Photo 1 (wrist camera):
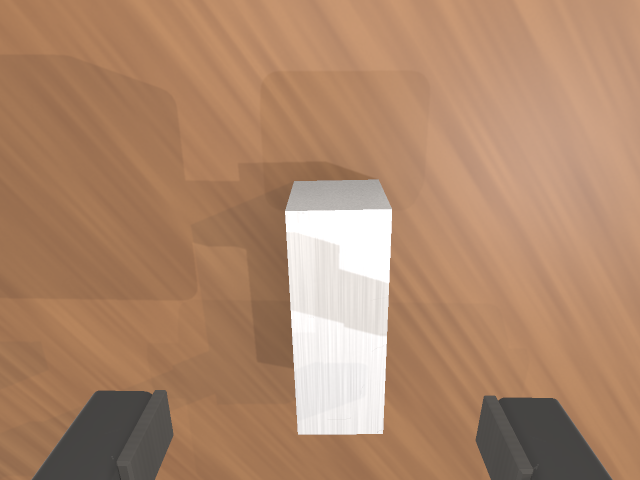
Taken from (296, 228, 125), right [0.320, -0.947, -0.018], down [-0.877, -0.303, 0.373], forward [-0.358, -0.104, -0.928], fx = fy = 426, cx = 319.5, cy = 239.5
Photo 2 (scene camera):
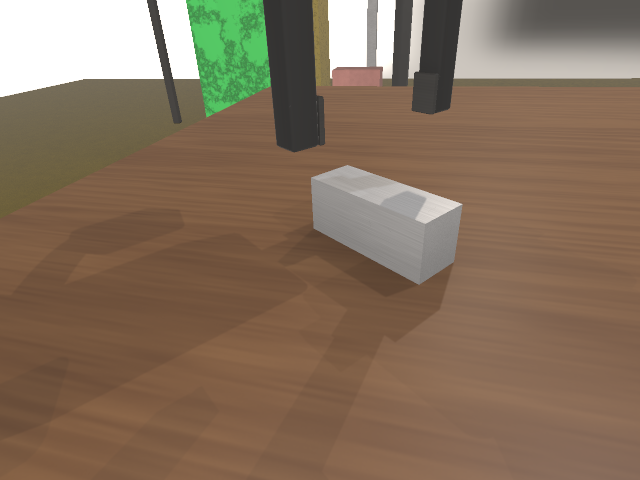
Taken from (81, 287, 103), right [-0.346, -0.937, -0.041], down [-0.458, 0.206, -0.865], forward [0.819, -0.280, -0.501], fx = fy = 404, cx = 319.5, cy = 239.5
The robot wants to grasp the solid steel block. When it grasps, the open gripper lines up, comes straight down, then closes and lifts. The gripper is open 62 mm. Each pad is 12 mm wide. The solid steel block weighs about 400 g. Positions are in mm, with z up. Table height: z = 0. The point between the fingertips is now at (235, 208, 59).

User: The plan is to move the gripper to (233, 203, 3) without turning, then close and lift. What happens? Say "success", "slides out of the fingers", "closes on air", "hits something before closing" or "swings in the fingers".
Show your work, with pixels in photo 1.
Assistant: Open fingertips: (241, 294) and (432, 297)
Their height above the table: 3 mm
Way in: clear.
The fingers overlap it by 26 mm from their tips.
Width at the pads: 25 mm
Once gripped, the pads press on it head-on.
Weight: about 400 g
Center of mass: (338, 306), 3 mm horizontally from the middle of where it's gripped
The pads can hold that.
Answer: success

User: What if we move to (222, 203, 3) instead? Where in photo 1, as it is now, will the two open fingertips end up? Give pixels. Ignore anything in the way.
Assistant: (233, 320) and (419, 322)

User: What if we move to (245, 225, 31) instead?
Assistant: (151, 283) and (399, 286)

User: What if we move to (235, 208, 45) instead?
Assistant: (191, 368) and (459, 372)

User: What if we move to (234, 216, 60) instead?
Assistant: (126, 407) and (439, 413)

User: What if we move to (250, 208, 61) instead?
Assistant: (184, 362) and (521, 367)
